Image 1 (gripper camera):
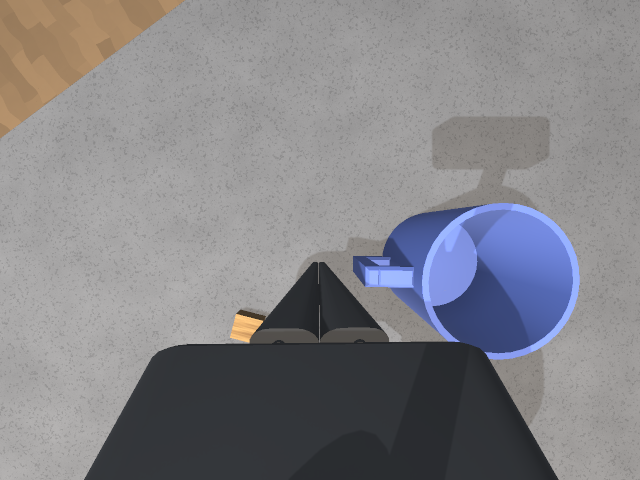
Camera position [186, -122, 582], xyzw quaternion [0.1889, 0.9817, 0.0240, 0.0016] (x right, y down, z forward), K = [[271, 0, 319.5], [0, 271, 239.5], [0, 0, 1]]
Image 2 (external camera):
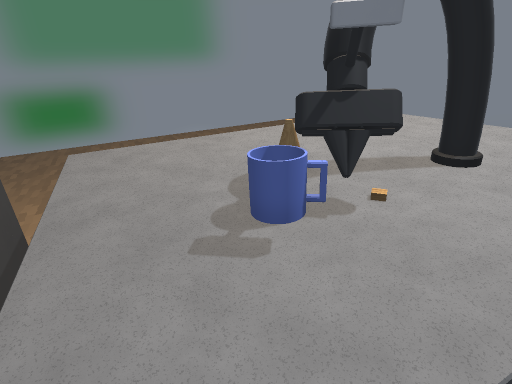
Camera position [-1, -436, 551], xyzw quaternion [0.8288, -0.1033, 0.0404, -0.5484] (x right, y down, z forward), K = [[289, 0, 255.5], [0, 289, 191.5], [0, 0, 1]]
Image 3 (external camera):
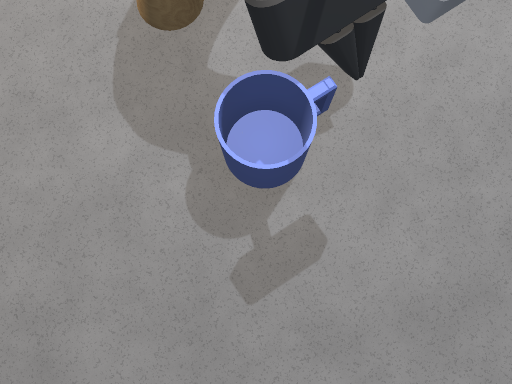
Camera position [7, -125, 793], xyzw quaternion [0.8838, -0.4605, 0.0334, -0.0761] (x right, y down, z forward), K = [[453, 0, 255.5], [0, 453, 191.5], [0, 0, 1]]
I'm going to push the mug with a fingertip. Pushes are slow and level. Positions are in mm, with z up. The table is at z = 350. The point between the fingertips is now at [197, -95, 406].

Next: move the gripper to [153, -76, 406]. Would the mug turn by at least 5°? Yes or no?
No

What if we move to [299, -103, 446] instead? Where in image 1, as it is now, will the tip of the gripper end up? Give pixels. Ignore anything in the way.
[125, 344]

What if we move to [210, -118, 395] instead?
[288, 245]

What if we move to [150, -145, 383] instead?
[352, 179]

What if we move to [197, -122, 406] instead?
[303, 234]
